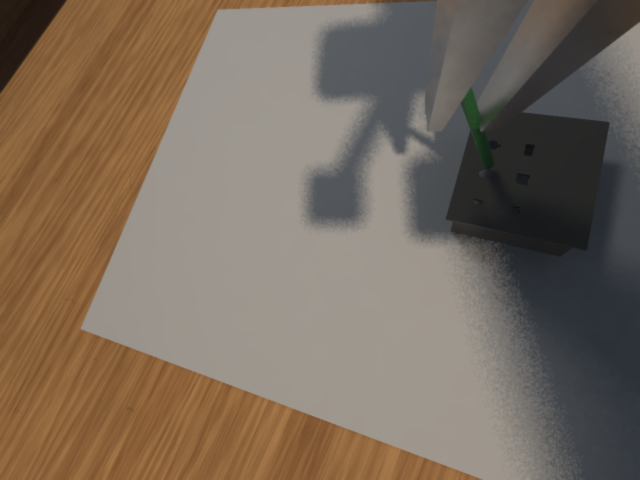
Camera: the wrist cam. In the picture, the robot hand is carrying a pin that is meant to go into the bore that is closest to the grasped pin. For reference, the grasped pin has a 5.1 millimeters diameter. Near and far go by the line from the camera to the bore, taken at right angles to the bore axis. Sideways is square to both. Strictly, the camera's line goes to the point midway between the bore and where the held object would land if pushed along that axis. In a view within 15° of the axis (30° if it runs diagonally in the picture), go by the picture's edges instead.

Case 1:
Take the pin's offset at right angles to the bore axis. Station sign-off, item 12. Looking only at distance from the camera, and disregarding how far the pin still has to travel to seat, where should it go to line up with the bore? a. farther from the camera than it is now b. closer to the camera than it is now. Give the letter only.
b
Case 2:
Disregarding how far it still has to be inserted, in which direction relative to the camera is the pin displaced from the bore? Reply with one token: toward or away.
away
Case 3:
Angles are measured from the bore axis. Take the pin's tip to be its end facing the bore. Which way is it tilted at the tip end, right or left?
right
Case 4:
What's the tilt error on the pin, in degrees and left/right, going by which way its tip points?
16.0° right
